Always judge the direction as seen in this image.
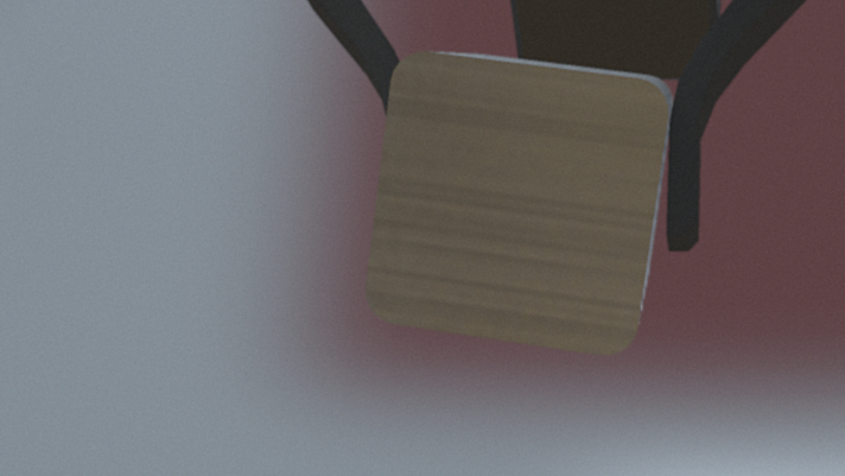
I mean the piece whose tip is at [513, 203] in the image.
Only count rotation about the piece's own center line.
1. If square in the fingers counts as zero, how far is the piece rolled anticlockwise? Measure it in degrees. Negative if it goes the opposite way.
-9
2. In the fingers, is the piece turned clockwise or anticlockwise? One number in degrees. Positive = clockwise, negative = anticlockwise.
9
